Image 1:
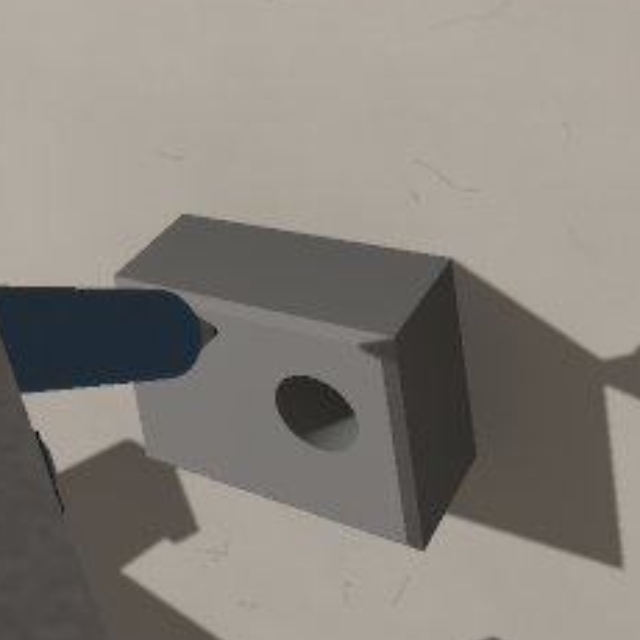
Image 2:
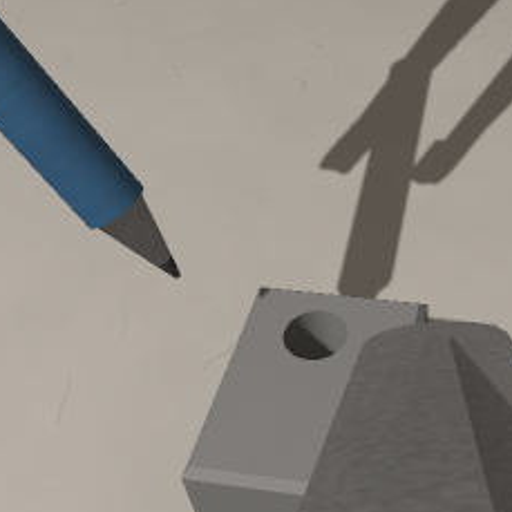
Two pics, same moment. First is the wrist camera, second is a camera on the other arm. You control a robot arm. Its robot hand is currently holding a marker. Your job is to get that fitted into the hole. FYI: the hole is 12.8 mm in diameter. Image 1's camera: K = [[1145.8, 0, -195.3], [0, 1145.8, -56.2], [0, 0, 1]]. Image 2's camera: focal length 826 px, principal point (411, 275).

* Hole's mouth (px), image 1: (315, 413)
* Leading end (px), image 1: (214, 331)
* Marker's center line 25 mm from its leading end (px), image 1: (132, 334)
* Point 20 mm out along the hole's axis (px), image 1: (259, 489)
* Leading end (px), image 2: (178, 276)
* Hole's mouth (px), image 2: (315, 334)
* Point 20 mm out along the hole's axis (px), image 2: (303, 261)
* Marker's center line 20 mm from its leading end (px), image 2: (104, 193)
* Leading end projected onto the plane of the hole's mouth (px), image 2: (198, 339)
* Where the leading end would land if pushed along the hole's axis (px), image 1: (266, 275)

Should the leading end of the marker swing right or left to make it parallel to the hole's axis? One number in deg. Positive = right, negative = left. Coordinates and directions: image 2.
-24

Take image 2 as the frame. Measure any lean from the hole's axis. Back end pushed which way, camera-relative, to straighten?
Toward the camera.

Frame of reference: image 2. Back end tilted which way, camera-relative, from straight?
Away from the camera.

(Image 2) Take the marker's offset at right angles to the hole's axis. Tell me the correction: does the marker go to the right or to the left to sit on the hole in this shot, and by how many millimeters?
To the right, 22 millimeters

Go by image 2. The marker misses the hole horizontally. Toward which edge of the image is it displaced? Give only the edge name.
left

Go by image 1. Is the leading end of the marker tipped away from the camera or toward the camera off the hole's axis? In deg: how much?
26 degrees away

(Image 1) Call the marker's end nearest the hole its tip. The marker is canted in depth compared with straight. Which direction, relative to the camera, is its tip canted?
Away from the camera
